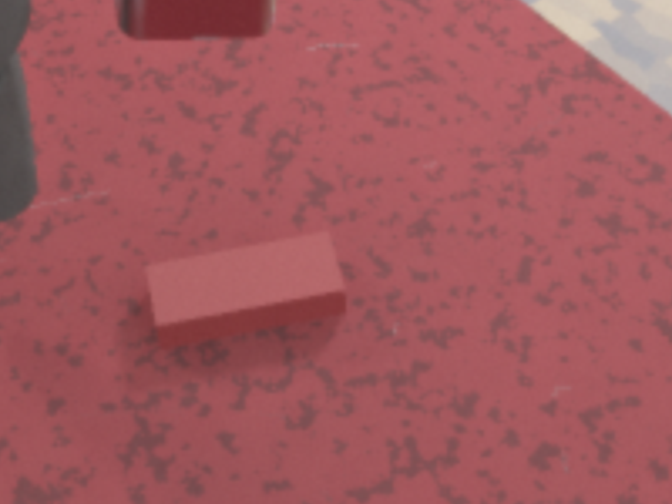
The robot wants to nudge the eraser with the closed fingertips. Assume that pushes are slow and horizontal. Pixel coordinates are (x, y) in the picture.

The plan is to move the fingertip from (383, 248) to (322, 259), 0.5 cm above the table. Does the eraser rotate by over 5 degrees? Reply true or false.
false
